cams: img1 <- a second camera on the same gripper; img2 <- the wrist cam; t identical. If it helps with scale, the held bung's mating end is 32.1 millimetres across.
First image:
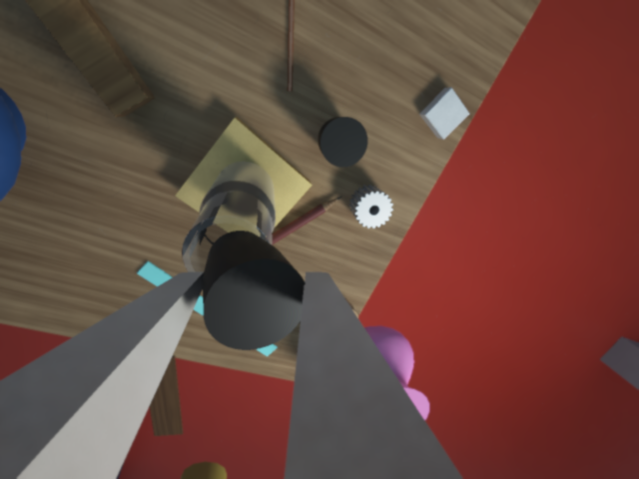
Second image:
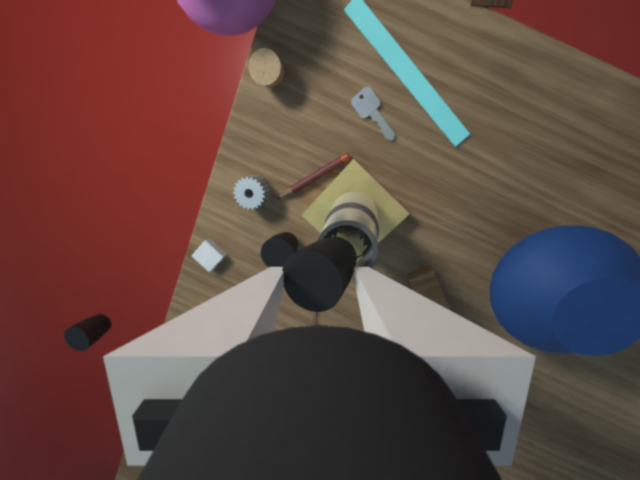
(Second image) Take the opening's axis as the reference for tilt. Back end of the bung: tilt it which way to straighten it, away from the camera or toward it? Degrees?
Toward the camera, 5°

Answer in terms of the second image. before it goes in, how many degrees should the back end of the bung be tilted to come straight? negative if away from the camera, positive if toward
+5°

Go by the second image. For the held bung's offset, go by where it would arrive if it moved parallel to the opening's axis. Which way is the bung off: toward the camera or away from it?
Away from the camera, 3.3 mm.

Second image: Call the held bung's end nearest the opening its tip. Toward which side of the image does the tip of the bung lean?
Right

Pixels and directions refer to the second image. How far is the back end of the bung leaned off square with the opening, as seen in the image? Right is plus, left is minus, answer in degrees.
-13°
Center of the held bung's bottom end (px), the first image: [238, 258]
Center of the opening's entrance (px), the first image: [228, 257]
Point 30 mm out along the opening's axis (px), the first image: [218, 294]
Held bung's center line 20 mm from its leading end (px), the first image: [247, 279]
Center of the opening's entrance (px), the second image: [346, 250]
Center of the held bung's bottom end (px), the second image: [336, 256]
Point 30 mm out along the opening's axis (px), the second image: [342, 267]
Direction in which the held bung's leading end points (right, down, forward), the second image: [0.39, -0.30, 0.87]
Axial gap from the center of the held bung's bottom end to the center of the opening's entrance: 6.0 mm
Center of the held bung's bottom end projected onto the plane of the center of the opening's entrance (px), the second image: [337, 253]
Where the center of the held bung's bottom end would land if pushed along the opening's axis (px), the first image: [240, 252]

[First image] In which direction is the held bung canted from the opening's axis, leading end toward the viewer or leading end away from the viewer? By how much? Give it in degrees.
6° away

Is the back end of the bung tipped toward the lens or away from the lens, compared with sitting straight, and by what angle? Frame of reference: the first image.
Toward the lens, 6°
